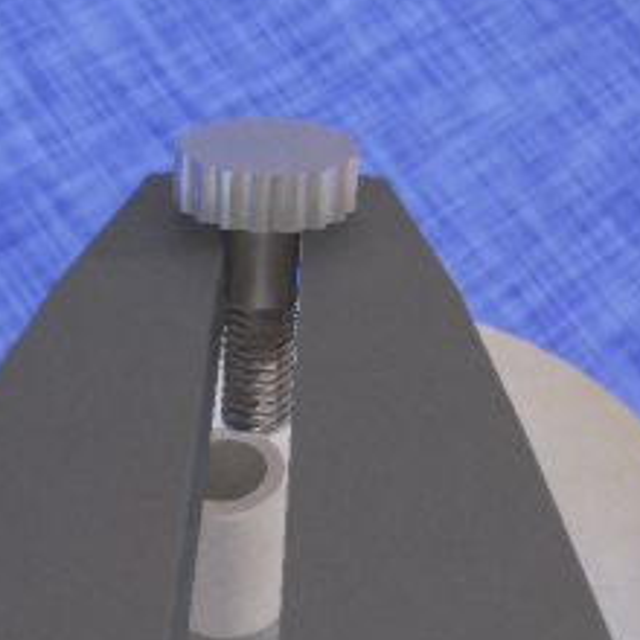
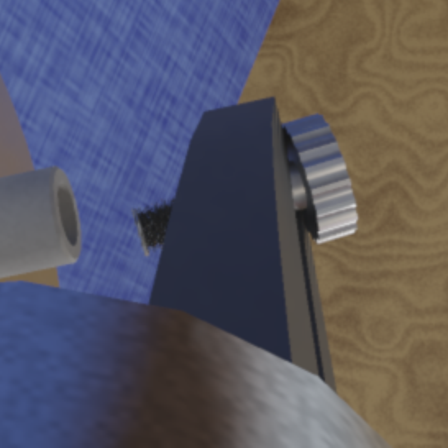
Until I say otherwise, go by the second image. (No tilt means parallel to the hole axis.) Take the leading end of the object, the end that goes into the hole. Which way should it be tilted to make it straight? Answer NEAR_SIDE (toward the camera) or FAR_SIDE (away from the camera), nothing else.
FAR_SIDE
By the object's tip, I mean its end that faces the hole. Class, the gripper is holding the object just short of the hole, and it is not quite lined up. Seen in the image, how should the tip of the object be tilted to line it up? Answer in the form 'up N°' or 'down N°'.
up 5°
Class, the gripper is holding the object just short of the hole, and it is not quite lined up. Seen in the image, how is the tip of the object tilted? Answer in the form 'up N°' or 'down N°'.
down 5°
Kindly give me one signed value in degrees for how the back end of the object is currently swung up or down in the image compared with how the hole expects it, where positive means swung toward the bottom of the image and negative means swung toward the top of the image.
-5°
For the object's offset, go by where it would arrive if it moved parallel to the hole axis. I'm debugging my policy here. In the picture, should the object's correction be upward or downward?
Upward
